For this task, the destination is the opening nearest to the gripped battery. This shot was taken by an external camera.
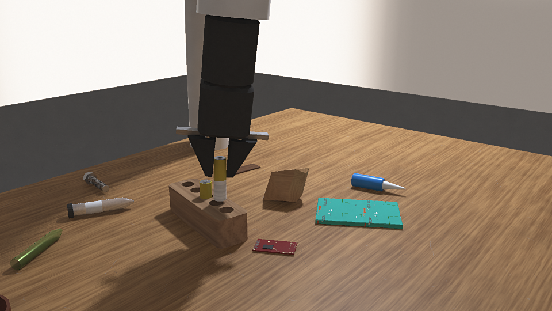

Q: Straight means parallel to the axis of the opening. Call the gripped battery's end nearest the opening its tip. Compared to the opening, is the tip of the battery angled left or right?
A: Left.
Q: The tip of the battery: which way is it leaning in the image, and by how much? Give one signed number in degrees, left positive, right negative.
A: 2°
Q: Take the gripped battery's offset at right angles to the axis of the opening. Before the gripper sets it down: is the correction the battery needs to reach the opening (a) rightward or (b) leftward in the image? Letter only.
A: b
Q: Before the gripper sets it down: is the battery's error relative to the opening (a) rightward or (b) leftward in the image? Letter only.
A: a
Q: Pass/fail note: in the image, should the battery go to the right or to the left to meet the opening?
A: To the left
